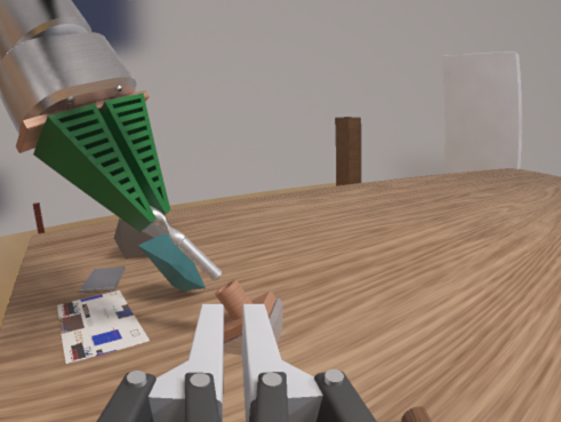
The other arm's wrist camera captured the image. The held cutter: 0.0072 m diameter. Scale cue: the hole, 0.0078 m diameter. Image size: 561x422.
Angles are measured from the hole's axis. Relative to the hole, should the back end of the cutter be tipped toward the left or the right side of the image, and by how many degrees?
Toward the right side, 10.9 degrees

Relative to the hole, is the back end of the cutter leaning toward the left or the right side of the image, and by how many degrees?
Toward the left side, 10.9 degrees
